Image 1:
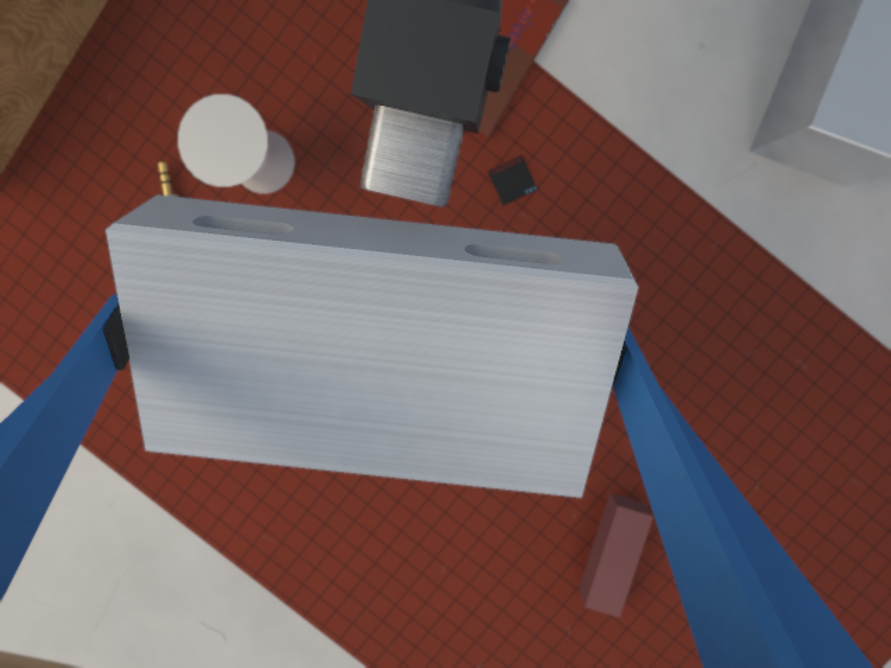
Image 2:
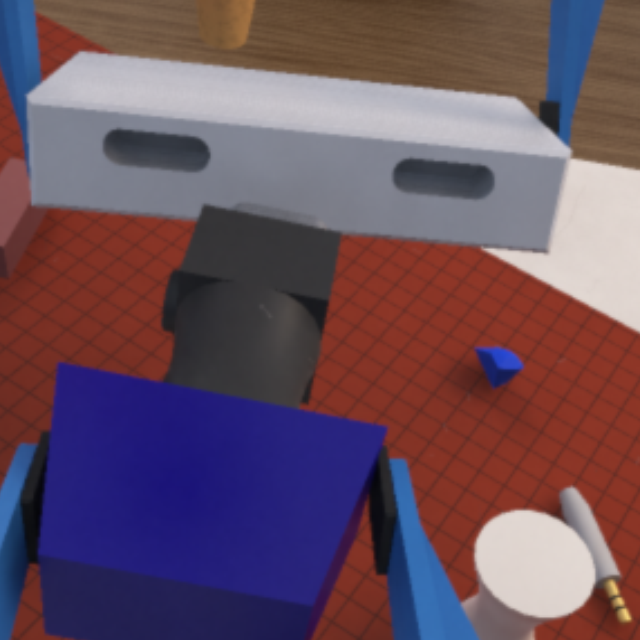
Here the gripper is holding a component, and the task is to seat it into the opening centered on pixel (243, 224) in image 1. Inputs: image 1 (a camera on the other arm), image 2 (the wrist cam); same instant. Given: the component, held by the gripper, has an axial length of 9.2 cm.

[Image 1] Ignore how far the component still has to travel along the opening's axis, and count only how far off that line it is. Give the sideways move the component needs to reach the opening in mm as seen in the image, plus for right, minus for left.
-32.3 mm
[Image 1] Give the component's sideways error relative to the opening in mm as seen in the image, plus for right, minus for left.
+32.3 mm
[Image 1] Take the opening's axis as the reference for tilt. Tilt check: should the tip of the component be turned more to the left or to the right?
right
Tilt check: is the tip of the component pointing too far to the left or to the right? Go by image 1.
left
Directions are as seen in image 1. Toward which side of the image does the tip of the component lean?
Left
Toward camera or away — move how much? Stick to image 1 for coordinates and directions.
2.2 mm toward the camera.
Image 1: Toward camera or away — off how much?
2.2 mm away from the camera.
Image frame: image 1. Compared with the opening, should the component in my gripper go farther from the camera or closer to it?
It should go closer to the camera.
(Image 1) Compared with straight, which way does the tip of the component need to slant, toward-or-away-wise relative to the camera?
Away from the camera
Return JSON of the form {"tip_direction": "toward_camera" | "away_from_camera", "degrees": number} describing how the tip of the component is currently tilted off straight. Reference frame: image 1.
{"tip_direction": "toward_camera", "degrees": 15}
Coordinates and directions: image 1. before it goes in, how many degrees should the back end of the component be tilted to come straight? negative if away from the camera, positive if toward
+15°
